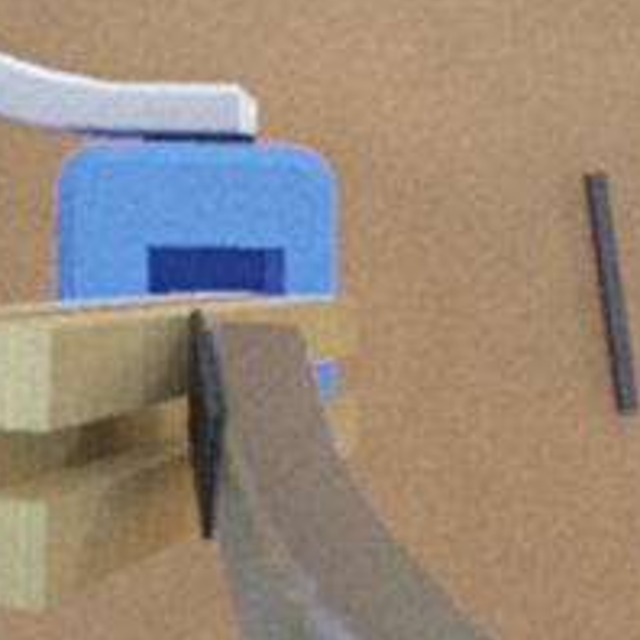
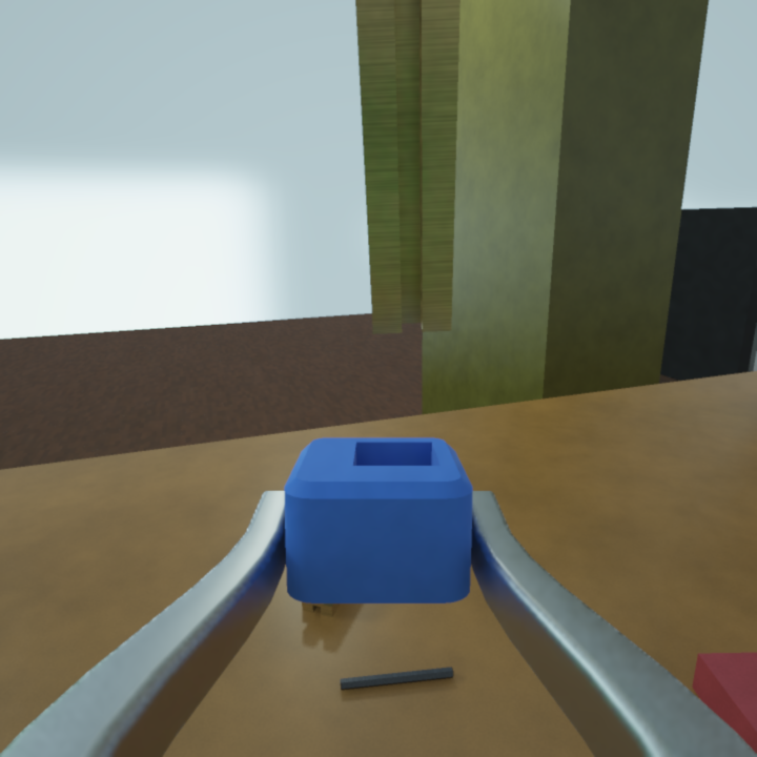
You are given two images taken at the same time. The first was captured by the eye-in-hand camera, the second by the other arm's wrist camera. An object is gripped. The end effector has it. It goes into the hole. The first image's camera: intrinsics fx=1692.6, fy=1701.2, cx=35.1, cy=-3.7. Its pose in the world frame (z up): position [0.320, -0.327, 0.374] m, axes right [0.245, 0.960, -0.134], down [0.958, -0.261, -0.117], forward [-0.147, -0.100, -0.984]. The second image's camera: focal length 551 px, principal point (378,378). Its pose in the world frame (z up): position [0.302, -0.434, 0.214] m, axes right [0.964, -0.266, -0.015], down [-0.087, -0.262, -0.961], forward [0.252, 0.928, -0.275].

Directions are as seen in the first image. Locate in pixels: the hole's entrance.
(216,315)
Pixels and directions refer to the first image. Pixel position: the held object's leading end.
(284,369)
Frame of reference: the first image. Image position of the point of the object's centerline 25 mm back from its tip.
(217,385)
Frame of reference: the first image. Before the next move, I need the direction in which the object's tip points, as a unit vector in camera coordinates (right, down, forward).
[0.37, 0.14, 0.92]
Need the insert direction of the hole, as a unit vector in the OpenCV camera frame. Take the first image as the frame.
[0.01, 0.10, 0.99]
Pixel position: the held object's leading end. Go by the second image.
(409,316)
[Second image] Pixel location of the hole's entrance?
(395,453)
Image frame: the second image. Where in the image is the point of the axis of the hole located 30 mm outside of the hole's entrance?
(396,303)
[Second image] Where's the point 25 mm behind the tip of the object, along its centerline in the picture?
(408,188)
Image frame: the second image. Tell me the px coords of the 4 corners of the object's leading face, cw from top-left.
(373,303), (442,300), (451,330), (372,334)
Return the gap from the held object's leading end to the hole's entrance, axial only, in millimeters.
27.4
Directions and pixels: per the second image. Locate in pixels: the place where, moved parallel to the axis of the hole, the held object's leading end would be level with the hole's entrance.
(408,447)
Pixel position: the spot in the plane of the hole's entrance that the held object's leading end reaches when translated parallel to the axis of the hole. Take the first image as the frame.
(253,341)
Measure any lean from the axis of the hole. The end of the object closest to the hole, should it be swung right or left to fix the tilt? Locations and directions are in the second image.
It should be swung left.
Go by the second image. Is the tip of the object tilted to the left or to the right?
The tip is tilted to the right.
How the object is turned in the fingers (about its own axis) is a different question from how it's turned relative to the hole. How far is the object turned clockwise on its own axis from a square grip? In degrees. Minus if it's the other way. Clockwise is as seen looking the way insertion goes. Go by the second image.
0
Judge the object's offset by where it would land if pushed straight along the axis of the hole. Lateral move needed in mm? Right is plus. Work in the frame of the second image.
-2.8 mm
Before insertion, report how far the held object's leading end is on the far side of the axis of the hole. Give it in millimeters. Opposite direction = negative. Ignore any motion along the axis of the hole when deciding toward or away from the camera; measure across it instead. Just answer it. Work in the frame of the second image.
+4.5
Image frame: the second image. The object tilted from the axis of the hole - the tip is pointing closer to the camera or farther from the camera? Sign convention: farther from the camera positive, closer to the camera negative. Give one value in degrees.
+22
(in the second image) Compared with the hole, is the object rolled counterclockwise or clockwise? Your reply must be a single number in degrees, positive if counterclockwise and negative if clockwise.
0
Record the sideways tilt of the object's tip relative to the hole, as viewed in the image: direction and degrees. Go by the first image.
Right, 21°
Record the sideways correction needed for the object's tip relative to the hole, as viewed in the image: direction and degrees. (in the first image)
Left, 21°
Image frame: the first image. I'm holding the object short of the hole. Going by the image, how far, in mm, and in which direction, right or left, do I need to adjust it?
4.4 mm, left
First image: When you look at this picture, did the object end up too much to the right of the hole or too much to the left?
right
